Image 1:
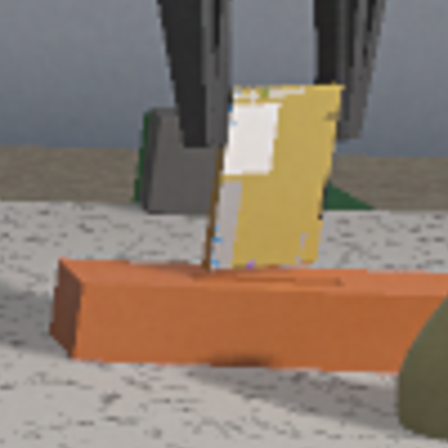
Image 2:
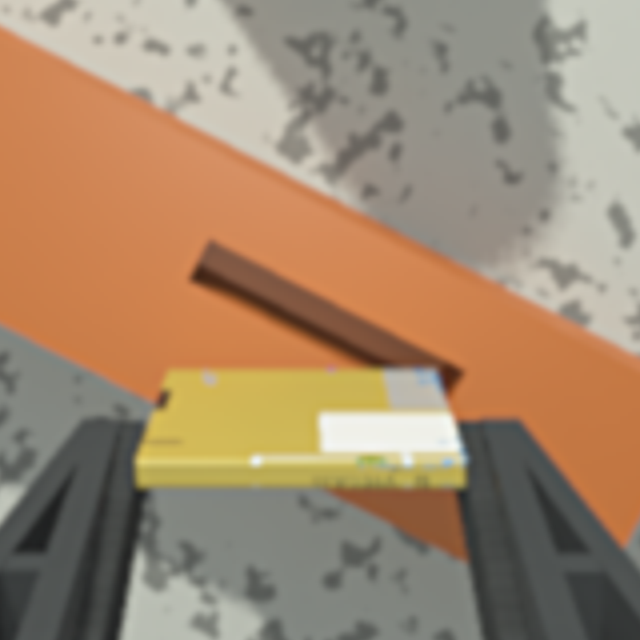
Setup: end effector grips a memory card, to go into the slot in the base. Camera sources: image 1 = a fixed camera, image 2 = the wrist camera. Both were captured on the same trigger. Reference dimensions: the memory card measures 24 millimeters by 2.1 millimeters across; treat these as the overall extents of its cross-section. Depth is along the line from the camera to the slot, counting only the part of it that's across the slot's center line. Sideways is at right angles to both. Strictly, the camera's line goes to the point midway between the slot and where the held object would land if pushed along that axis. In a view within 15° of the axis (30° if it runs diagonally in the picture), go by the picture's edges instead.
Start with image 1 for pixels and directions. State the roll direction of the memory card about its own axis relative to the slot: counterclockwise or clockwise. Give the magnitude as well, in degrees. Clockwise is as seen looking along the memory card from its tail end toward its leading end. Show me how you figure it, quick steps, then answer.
Across its leading end, its midline runs from [205, 269] to [312, 262]
Matched to the slot, that would run from [190, 263] to [328, 267]
So it's rolled about 28° counterclockwise
Answer: 28° counterclockwise
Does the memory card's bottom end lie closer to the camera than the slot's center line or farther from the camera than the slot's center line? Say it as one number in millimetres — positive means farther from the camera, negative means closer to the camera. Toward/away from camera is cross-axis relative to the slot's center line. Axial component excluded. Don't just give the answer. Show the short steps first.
Leading end at [259, 265], slot at [265, 280]
Gap along the axis ≈ 1.6 mm
Pushed straight in, it lands at [257, 274]
Its miss has a component of 5.1 px farther from the camera
Scale that way ≈ 1.01 px/mm
Offset = 5.1 / 1.01 = 5.0 mm
Answer: 5.0
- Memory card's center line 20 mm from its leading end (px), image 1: [274, 154]
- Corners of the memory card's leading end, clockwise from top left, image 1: [201, 268], [308, 261], [316, 263], [209, 270]
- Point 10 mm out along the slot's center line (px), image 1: [274, 224]
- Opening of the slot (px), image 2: [327, 325]
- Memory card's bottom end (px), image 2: [301, 381]
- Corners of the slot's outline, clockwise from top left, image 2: [209, 238], [466, 370], [443, 413], [187, 280]
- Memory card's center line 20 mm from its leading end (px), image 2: [301, 435]
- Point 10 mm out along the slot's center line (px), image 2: [328, 345]
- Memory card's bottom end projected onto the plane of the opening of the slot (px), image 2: [301, 377]
